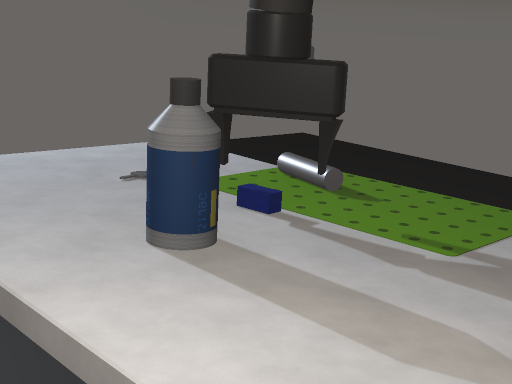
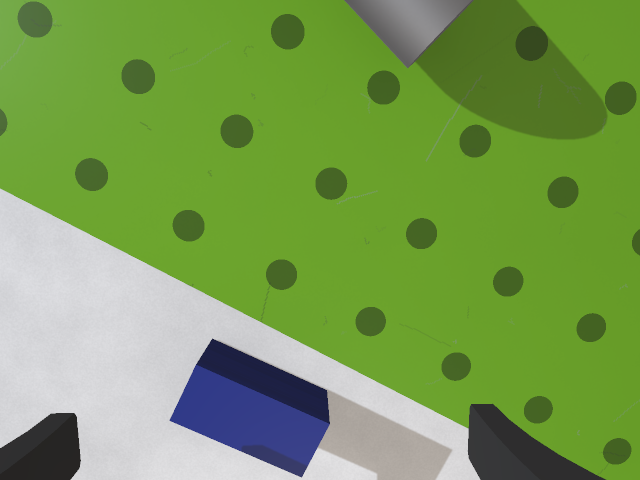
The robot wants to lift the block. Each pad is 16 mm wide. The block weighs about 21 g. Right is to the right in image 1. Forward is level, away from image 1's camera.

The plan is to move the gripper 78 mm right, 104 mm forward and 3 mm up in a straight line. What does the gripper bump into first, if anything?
Nothing
